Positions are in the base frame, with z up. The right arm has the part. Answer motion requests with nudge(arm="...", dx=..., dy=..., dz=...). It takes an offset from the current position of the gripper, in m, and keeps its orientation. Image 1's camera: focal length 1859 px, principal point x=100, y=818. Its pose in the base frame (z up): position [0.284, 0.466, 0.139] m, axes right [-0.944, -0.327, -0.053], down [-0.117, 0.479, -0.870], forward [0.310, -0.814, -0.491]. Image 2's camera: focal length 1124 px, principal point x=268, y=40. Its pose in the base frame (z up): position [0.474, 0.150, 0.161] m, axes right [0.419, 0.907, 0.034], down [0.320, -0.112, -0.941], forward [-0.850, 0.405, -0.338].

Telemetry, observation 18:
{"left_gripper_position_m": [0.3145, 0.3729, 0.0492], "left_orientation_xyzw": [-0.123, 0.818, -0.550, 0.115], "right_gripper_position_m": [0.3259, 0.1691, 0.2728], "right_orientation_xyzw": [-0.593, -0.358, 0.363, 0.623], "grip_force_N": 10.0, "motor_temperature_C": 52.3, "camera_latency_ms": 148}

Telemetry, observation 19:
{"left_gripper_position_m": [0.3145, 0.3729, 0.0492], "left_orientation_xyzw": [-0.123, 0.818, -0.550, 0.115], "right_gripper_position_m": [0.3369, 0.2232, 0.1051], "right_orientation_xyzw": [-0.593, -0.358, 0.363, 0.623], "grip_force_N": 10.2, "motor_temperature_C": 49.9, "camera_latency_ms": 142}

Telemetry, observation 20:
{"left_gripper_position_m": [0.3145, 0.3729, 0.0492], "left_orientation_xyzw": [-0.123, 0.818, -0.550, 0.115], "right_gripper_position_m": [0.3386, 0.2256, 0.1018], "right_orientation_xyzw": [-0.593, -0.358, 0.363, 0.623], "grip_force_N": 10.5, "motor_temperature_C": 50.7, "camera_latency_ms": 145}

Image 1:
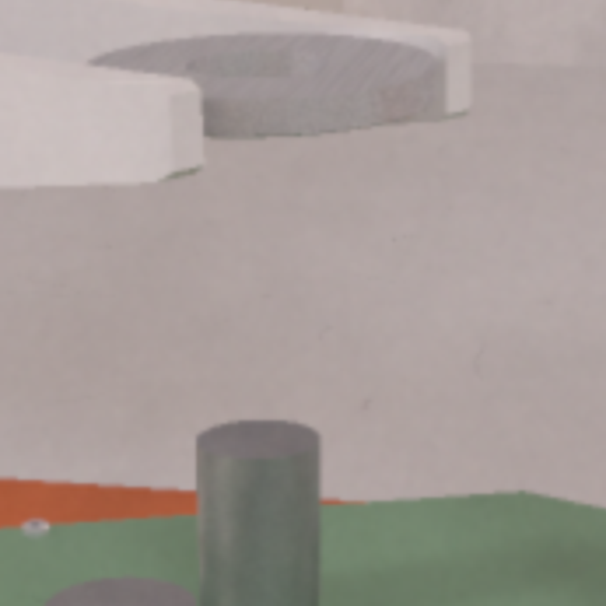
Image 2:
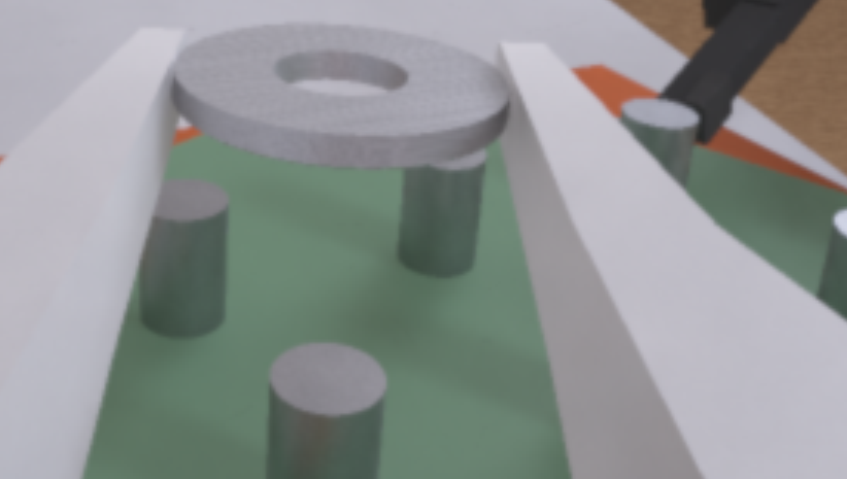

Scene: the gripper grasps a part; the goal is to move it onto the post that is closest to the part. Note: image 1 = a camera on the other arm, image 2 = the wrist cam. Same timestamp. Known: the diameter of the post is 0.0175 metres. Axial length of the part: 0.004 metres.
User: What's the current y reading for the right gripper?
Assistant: 0.2256
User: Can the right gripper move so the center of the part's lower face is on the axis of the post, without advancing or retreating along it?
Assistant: nudge(arm="right", dx=0.0003, dy=0.0009, dz=0.0000)
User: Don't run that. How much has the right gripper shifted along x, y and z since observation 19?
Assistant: [0.0017, 0.0024, -0.0033]
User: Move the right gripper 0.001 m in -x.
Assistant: nudge(arm="right", dx=-0.0010, dy=0.0000, dz=0.0000)
